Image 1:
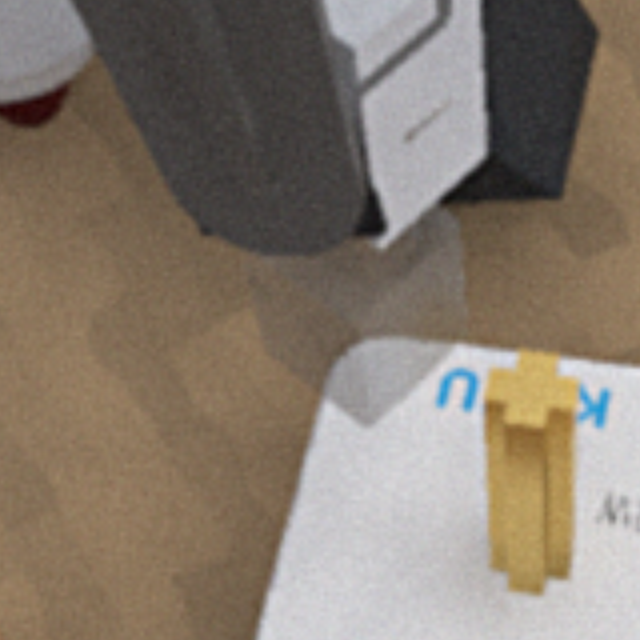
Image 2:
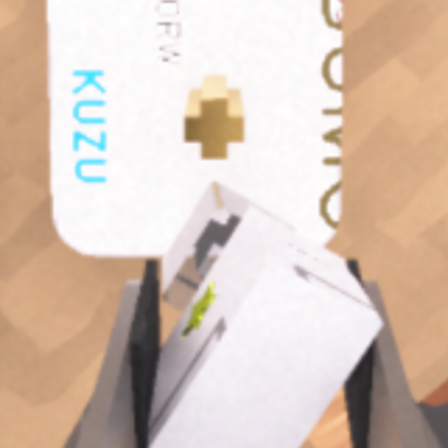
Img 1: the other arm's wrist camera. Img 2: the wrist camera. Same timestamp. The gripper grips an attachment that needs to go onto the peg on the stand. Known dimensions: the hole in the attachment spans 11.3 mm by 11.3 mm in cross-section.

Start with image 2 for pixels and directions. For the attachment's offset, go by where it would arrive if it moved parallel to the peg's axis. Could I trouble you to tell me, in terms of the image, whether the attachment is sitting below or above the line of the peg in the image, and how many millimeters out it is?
Below, 19 mm
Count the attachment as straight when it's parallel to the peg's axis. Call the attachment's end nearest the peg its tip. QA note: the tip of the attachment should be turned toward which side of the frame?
Right
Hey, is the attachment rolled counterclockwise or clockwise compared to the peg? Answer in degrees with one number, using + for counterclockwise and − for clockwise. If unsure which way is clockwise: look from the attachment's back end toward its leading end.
-31.6
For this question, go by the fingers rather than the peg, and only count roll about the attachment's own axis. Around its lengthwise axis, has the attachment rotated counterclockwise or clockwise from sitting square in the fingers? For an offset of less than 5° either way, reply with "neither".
clockwise
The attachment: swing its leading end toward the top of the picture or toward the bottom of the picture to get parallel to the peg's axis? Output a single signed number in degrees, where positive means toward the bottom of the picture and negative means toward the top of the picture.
0.0
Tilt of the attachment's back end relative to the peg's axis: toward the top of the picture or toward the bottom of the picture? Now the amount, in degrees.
0.0°
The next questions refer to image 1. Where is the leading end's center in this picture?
(365, 342)
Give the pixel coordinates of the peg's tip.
(531, 388)
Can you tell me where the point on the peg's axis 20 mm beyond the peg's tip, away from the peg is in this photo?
(531, 277)
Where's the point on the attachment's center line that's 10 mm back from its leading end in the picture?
(357, 289)
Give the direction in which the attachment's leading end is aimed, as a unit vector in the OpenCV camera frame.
[0.03, 0.44, 0.90]
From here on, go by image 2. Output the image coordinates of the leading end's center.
(229, 245)
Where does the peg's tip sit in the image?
(214, 129)
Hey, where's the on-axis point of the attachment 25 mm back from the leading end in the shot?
(240, 290)
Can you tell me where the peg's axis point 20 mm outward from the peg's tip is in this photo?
(214, 149)
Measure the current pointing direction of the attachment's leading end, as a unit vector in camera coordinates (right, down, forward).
[-0.09, -0.09, 0.99]
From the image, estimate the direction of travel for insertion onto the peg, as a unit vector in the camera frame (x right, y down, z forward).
[-0.03, -0.09, 1.00]
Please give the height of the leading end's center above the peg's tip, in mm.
8
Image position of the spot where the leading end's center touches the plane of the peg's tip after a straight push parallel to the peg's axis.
(228, 233)
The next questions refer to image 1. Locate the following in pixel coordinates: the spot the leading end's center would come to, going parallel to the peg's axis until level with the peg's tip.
(371, 384)
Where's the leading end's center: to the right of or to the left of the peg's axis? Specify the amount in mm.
19 mm left
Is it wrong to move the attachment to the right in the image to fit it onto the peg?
No
